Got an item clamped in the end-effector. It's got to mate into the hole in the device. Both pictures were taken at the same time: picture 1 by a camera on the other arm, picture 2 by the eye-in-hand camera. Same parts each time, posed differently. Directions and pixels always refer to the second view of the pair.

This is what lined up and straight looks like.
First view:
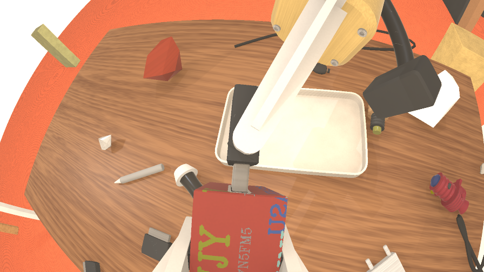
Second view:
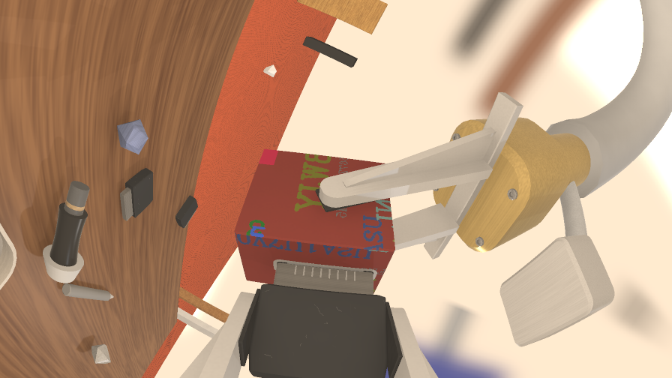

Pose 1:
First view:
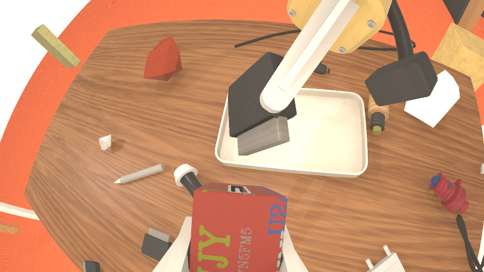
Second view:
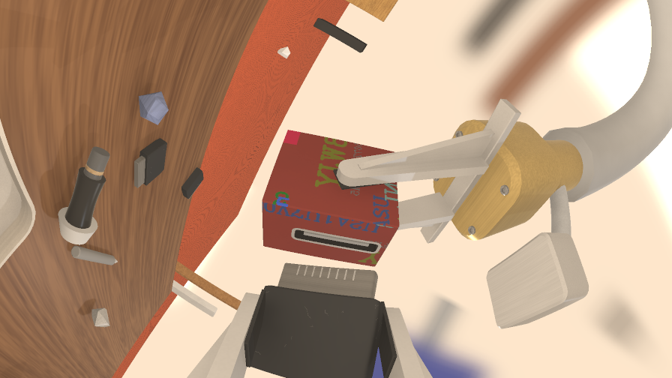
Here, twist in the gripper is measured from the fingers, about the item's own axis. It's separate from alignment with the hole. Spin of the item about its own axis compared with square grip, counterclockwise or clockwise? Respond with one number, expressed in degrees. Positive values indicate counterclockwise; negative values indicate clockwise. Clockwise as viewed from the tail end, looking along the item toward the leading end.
24

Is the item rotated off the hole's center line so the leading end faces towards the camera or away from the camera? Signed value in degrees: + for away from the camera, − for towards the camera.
-7

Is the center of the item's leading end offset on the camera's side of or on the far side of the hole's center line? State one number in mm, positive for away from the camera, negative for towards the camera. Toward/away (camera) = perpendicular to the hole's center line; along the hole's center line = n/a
-8.8

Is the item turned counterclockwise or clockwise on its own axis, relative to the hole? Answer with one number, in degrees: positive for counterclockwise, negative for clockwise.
27

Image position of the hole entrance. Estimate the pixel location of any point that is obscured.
(336, 241)

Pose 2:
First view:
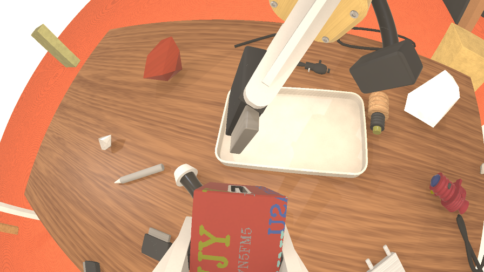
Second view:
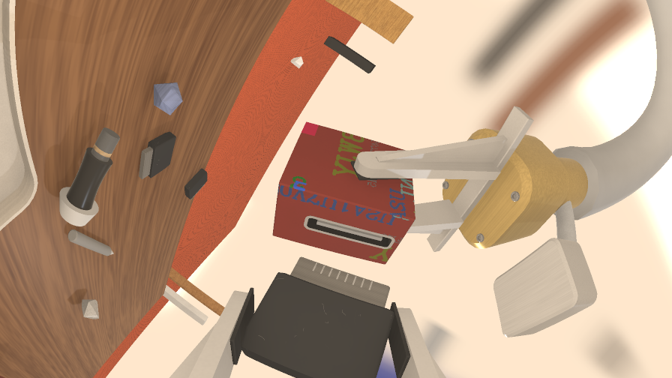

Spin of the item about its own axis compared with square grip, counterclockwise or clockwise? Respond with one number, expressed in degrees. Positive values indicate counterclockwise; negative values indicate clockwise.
2

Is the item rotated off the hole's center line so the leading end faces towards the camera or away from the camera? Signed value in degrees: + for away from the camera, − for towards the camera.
2

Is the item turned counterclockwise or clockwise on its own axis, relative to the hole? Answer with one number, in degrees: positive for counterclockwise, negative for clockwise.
9

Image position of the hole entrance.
(349, 233)

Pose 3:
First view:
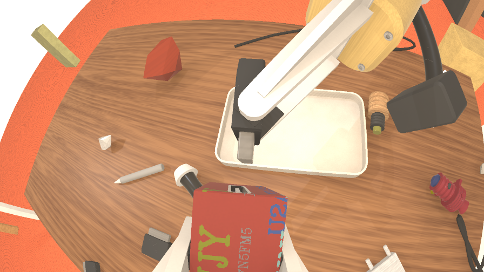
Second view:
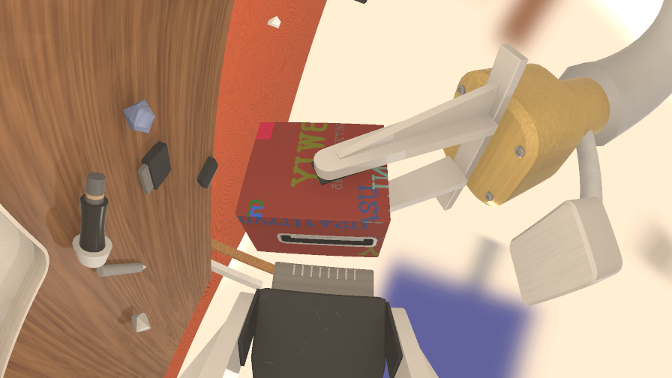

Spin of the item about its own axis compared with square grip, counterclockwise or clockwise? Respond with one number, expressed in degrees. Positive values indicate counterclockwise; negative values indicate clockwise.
0

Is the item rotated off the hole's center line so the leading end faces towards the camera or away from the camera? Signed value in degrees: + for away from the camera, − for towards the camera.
0

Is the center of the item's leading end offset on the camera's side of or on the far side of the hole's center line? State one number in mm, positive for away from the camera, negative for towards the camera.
-2.4

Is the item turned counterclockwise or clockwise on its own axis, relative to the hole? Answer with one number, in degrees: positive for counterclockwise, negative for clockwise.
-6

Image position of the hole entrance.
(326, 240)
